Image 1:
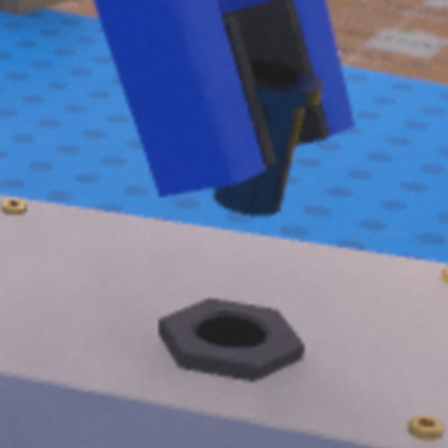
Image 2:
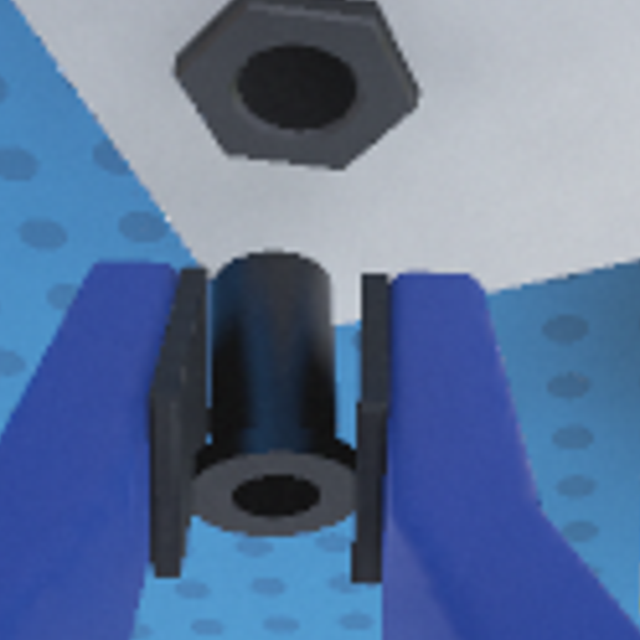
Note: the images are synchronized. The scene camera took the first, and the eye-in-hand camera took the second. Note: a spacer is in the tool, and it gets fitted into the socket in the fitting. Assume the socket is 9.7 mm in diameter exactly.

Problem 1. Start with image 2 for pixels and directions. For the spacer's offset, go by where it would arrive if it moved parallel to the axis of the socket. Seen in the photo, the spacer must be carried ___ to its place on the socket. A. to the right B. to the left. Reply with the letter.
A

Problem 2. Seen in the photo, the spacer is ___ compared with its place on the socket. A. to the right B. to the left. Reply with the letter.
B

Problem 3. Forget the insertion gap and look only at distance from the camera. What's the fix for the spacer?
Move it toward the camera.

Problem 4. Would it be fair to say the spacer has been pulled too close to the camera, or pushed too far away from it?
pushed

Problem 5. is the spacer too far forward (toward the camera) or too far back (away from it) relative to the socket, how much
too far back, 1 mm

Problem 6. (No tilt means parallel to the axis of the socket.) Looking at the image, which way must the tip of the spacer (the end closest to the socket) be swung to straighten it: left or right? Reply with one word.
right

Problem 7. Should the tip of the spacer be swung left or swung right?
It should be swung right.

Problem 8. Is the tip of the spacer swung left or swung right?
It's swung left.

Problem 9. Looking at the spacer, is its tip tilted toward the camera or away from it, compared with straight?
toward

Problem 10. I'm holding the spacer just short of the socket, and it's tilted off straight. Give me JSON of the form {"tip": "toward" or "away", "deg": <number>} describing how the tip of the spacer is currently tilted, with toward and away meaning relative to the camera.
{"tip": "toward", "deg": 4}
